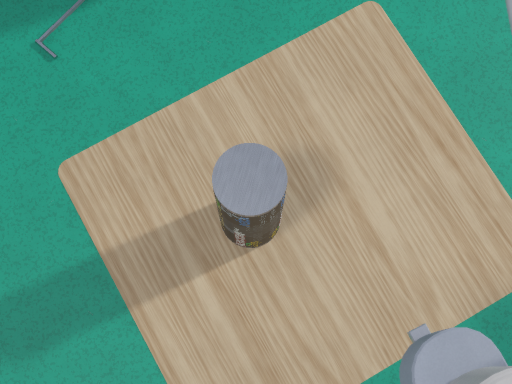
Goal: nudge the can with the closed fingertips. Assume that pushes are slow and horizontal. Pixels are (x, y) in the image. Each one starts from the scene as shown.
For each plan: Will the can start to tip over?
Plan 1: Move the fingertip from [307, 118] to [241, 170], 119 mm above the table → Yes.
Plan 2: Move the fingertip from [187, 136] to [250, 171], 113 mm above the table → Yes.
